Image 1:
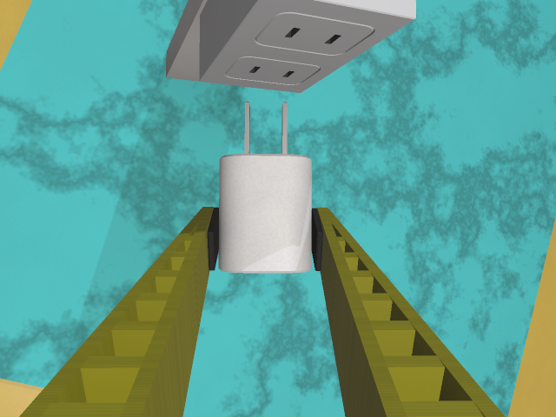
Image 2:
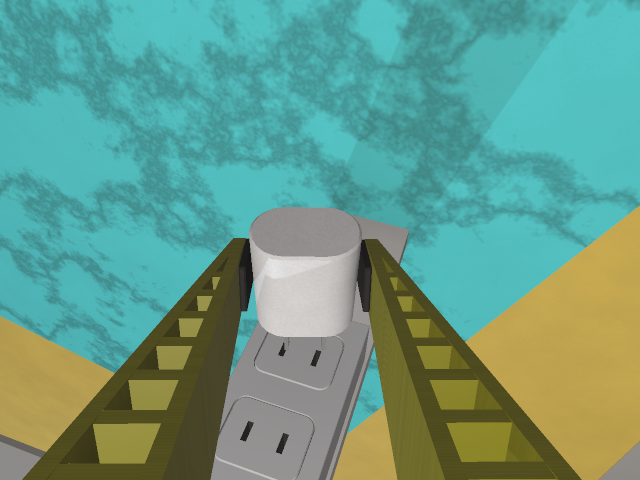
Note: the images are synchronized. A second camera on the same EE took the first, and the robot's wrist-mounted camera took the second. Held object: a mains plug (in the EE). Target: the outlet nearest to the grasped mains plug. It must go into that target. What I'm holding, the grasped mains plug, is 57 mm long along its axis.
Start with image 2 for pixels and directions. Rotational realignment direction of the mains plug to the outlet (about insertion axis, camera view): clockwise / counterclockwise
clockwise

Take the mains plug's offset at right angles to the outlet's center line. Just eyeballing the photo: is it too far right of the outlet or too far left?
It's too far right.

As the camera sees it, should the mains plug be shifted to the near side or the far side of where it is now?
the far side
